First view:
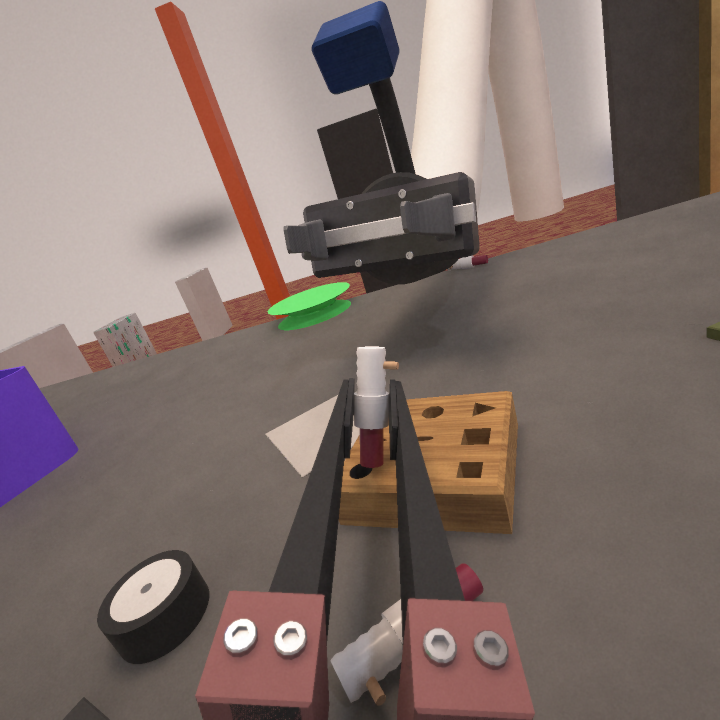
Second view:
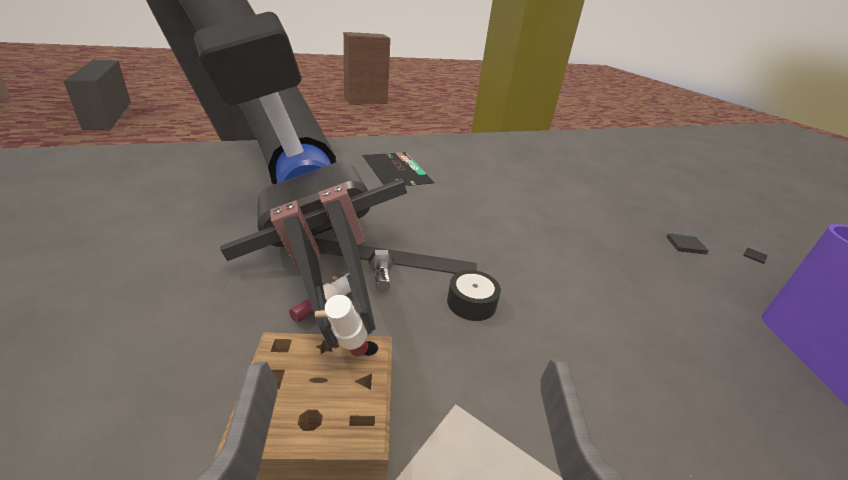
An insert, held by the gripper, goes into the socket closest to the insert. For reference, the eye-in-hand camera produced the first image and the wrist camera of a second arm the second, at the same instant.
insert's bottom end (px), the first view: [371, 463]
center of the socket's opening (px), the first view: [360, 470]
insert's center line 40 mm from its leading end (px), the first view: [371, 363]
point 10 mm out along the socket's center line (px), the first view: [353, 450]
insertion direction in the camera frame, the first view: [0.29, 0.89, 0.36]
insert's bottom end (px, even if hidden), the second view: [358, 347]
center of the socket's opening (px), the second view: [368, 348]
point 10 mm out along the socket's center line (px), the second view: [369, 334]
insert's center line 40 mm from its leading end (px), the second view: [341, 312]
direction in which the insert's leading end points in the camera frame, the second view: [0.05, 0.58, 0.81]
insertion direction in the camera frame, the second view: [-0.10, 0.83, 0.55]
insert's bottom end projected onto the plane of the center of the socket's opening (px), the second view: [358, 350]
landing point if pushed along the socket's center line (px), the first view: [373, 468]

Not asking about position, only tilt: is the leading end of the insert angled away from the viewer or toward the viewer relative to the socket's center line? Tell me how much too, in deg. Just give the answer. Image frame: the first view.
toward, 13 degrees

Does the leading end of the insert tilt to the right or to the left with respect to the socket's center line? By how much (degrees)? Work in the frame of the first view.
left, 19 degrees

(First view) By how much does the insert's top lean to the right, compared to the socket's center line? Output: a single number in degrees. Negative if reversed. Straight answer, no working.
19

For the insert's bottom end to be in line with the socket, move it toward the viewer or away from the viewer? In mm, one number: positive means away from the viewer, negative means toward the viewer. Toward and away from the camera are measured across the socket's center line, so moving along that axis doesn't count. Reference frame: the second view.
1.2

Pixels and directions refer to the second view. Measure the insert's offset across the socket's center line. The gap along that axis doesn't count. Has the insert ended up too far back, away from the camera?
No

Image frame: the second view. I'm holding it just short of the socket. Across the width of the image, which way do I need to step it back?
To the right.

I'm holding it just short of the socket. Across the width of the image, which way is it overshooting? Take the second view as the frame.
To the left.
